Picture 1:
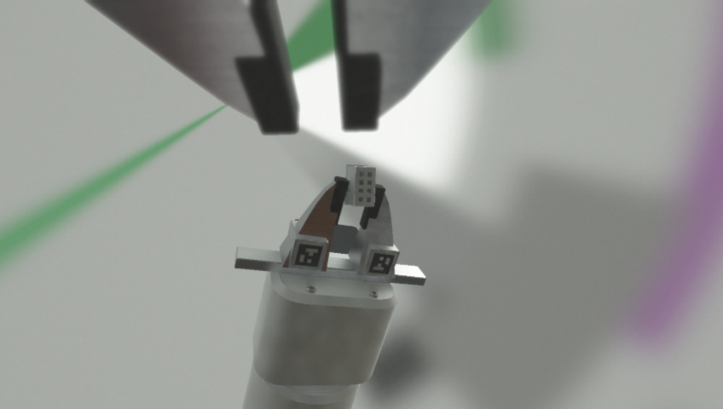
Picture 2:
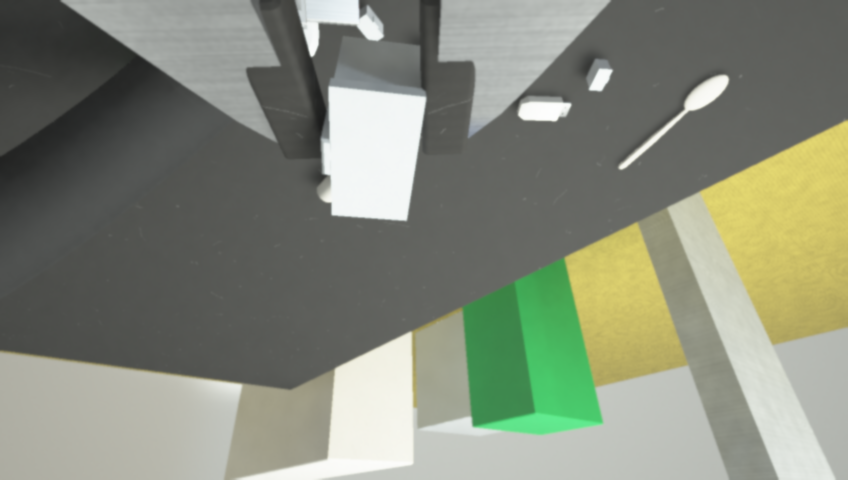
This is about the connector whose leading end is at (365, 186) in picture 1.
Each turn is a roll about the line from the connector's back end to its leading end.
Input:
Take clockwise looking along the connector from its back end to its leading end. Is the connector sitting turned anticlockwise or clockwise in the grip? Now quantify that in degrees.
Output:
8.7° clockwise
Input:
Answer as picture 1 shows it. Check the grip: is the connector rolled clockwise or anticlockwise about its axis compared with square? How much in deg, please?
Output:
8.7° anticlockwise
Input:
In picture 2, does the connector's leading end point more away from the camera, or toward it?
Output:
away
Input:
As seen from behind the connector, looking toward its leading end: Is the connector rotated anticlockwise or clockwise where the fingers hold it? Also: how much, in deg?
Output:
8.7° clockwise
